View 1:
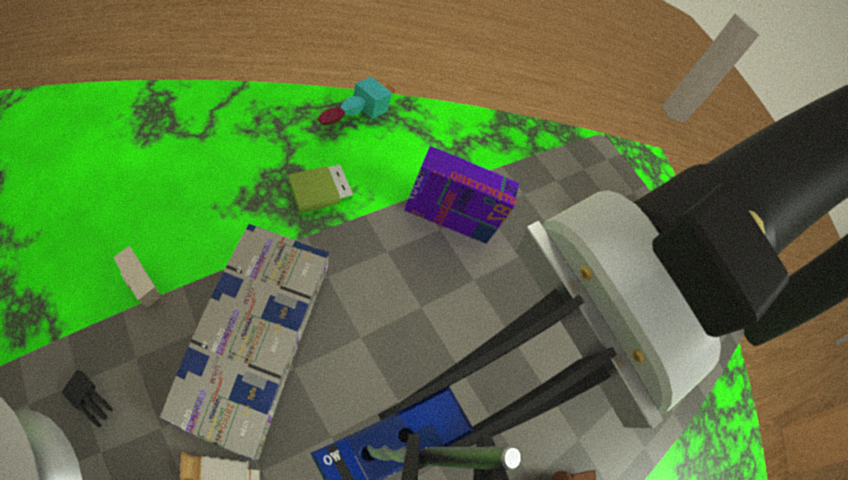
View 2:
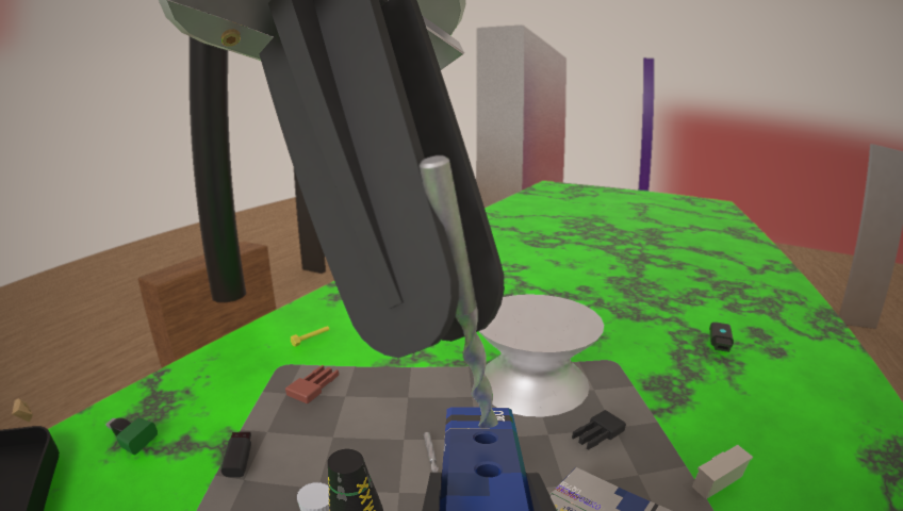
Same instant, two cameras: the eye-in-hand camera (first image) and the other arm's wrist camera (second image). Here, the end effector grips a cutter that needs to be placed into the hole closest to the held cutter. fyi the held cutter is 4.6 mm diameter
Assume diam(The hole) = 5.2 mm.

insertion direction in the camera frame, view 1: [-0.10, 0.45, 0.89]

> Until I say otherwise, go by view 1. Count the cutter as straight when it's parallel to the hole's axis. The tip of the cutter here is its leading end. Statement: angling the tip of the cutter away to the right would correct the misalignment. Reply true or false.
true
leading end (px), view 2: (488, 424)
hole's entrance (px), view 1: (368, 453)
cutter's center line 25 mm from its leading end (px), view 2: (472, 347)

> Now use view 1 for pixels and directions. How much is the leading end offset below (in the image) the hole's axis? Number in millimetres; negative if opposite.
-1.0
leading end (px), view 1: (371, 451)
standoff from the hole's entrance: 4.4 mm
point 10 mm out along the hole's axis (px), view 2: (487, 400)
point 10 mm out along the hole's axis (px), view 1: (367, 455)
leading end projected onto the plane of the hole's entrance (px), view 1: (372, 450)
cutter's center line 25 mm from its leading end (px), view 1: (411, 455)
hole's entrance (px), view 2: (485, 437)
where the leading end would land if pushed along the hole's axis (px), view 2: (487, 440)
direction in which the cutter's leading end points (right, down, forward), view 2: [0.18, 0.85, 0.49]

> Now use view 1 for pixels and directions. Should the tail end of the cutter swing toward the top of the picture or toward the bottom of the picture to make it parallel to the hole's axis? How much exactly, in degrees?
1° down

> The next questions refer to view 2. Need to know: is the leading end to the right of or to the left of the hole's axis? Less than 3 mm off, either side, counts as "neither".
neither

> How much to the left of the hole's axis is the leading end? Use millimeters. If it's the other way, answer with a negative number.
-0.5

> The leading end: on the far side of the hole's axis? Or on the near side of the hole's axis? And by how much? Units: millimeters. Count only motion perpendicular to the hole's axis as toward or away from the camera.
1.4 mm to the near side

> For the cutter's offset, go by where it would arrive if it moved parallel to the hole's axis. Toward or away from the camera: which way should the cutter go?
Away from the camera

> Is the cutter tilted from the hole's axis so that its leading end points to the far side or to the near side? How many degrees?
23° to the far side

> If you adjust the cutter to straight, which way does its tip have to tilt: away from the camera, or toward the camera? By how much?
Toward the camera, 23 degrees
